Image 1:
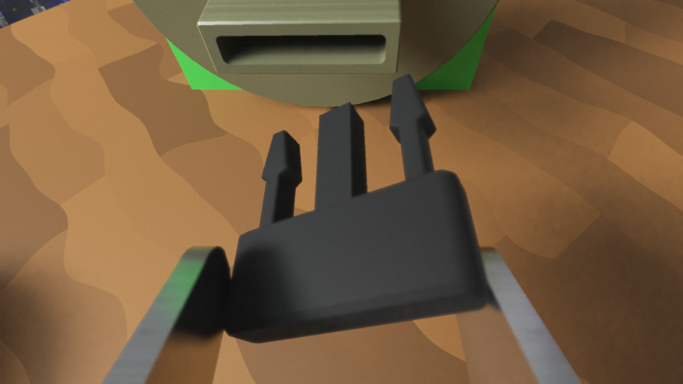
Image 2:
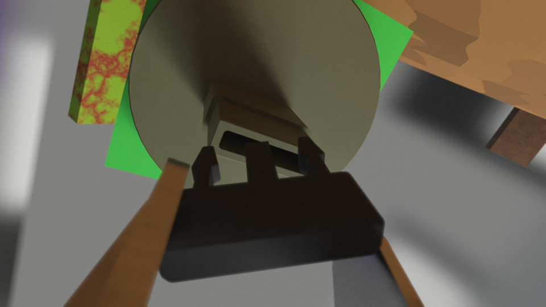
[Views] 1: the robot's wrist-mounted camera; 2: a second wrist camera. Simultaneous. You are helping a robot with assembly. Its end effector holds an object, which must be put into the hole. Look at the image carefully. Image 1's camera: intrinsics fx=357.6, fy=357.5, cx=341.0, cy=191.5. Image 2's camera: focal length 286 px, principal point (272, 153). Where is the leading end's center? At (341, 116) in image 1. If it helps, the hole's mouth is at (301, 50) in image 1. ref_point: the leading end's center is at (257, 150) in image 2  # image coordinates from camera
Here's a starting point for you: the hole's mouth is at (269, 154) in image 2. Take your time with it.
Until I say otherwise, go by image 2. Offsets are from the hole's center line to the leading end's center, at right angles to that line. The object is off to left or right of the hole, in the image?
Left
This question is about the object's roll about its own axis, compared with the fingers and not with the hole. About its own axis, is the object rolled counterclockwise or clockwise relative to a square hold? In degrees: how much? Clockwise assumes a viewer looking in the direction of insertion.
30° counterclockwise
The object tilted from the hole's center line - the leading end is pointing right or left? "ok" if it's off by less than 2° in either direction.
right
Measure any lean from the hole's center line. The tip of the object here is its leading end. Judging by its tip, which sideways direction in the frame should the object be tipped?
Left
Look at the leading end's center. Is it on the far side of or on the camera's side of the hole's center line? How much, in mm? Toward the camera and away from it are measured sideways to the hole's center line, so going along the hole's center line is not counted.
9.6 mm to the camera's side
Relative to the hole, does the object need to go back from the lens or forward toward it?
Back from the lens, 9.6 mm.
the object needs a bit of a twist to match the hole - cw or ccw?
cw
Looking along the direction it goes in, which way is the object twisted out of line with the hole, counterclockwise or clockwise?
It's twisted 27° counterclockwise out of line.
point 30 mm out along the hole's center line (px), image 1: (278, 169)
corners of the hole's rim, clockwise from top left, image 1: (213, 36), (386, 34), (384, 64), (224, 64)
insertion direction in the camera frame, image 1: [0.06, -0.84, 0.54]
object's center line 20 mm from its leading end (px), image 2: (263, 189)
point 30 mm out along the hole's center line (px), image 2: (292, 206)
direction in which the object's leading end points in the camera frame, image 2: [-0.12, -0.43, 0.89]
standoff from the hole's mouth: 13.6 mm
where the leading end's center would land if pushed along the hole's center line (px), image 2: (250, 133)
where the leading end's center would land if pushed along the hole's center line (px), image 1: (345, 70)
